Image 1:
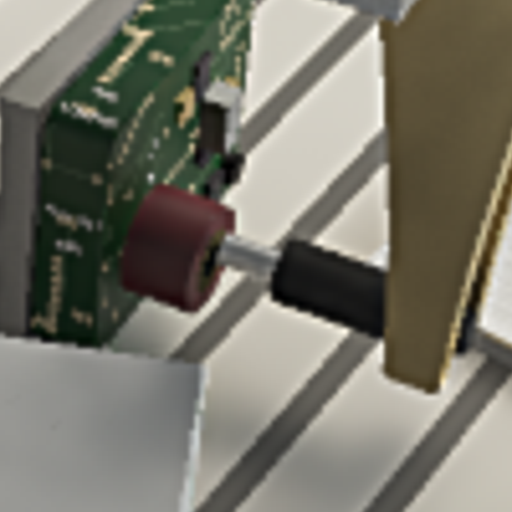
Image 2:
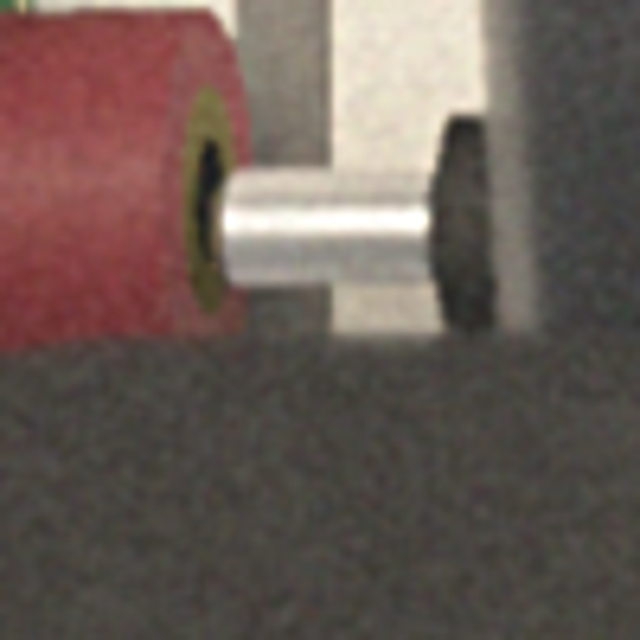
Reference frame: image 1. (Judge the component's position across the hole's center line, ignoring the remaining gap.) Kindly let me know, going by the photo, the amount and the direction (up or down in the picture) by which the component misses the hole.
Up, 2.5 mm

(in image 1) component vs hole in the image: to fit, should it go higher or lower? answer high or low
low

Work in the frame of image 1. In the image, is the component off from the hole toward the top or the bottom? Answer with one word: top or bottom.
top

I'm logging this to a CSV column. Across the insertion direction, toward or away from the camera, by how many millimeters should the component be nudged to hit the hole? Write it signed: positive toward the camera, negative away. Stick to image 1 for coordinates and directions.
-2.2

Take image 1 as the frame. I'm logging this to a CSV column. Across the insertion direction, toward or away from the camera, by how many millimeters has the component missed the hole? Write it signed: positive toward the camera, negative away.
2.2
